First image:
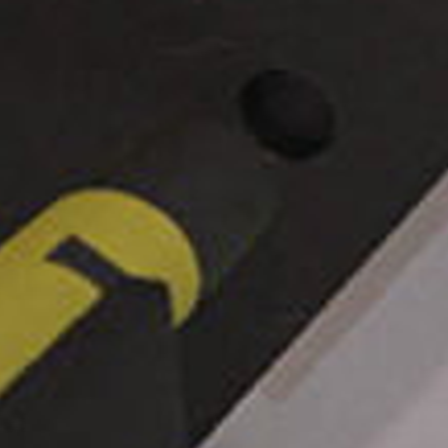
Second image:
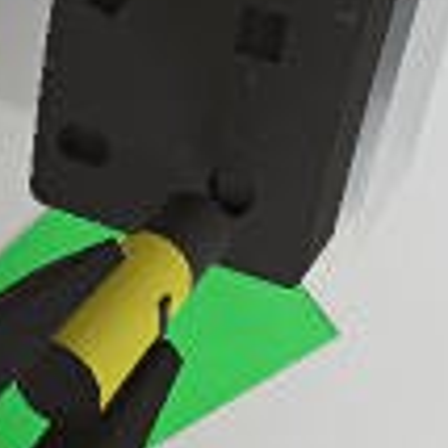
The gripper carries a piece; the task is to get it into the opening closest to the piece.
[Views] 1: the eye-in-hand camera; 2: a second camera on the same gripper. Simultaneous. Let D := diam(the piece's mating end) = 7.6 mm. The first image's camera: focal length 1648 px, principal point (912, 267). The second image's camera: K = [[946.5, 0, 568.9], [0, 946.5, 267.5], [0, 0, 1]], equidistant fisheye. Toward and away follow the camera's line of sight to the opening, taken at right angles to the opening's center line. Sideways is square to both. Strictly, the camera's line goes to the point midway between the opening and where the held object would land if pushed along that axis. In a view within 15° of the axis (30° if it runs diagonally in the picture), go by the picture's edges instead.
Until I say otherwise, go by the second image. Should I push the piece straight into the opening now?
Not yet. Swing the piece's back end 2 degrees toward the top of the picture, pivoting on its tip. Then guide it straight in.
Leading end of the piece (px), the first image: (226, 160)
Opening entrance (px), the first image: (284, 118)
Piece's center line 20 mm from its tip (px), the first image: (121, 260)
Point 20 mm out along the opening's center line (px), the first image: (185, 204)
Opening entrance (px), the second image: (228, 193)
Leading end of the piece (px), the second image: (203, 214)
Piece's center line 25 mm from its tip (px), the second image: (139, 286)
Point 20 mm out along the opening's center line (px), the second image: (181, 237)
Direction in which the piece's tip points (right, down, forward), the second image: [0.03, -0.44, 0.90]
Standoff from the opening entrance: 11.5 mm
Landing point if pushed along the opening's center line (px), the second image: (229, 190)
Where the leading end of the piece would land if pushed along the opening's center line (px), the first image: (281, 113)
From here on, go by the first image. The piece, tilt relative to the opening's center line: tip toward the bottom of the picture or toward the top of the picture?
Up
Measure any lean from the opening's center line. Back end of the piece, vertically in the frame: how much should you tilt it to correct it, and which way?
2°, up
